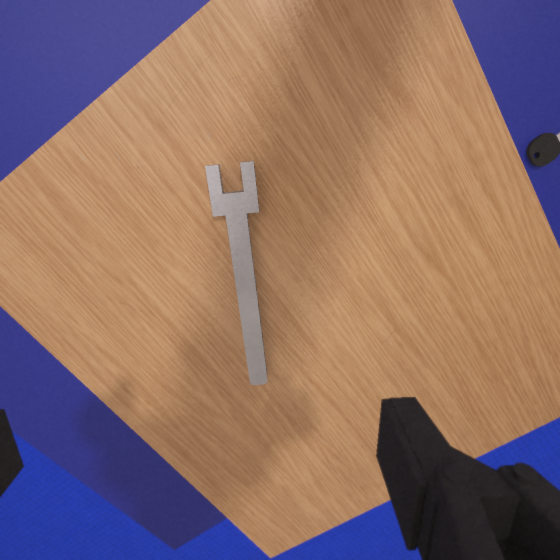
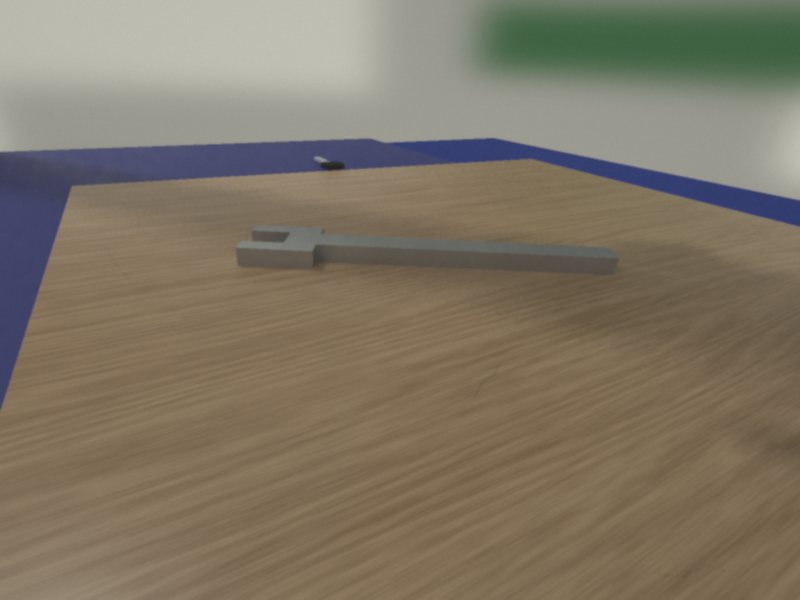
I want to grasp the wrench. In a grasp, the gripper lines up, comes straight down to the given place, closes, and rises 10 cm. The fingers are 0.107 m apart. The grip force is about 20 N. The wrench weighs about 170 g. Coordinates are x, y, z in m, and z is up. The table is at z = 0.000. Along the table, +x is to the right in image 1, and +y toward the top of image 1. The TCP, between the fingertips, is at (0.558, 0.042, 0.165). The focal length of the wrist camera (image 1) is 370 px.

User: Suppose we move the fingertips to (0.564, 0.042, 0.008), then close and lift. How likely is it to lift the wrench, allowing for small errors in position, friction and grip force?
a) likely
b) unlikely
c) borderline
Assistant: c

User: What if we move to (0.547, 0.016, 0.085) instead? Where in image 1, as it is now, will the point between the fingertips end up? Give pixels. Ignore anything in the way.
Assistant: (209, 358)

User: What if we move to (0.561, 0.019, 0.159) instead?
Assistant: (216, 473)

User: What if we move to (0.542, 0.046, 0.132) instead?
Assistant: (170, 360)

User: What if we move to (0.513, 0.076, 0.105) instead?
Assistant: (108, 261)

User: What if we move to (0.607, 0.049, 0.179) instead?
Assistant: (379, 448)

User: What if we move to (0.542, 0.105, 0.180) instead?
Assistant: (77, 236)

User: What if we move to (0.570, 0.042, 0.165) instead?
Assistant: (239, 432)

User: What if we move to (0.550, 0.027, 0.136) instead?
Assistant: (195, 408)
